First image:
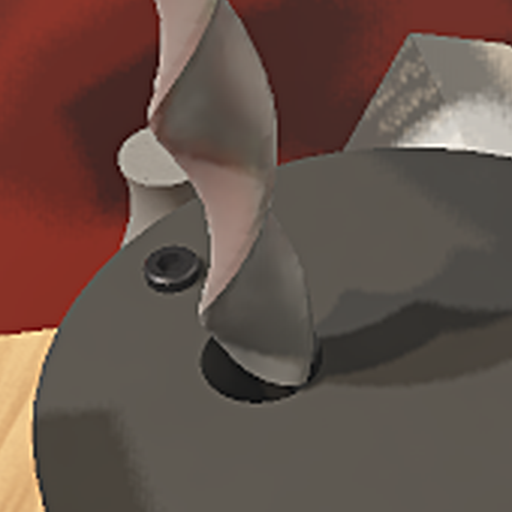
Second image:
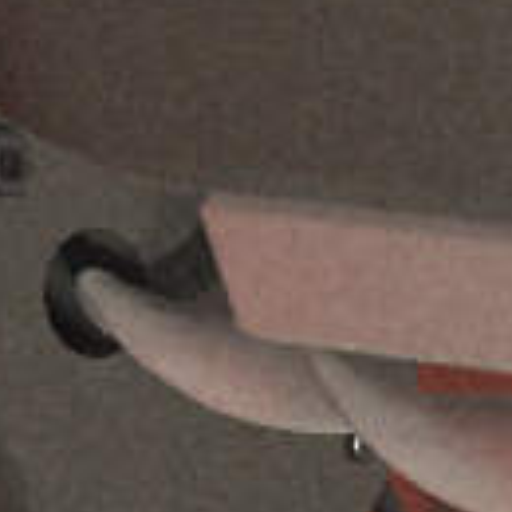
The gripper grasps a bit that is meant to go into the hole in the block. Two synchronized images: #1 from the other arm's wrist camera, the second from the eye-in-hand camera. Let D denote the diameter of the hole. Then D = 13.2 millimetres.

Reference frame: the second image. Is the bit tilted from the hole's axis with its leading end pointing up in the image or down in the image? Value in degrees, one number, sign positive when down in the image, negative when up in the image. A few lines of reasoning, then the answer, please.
Leading end at (115, 307)
30 mm back along its center line: (349, 398)
If it were straight, that would be at (359, 353)
The difference has a component of 46.4 px down in the image
At about 10.35 px/mm, that's 46.4 / 10.35 = 4.5 mm
Its back end leans asin(4.5 / 30) = 9° that way, so its leading end points up in the image
=> -9
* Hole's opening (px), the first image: (261, 357)
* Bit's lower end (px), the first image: (264, 354)
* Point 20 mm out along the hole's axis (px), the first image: (245, 218)
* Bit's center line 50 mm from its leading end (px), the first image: (191, 22)
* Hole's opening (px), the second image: (97, 293)
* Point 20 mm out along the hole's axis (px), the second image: (257, 323)
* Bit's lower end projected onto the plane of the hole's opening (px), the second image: (102, 305)
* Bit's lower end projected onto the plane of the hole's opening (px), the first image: (265, 365)
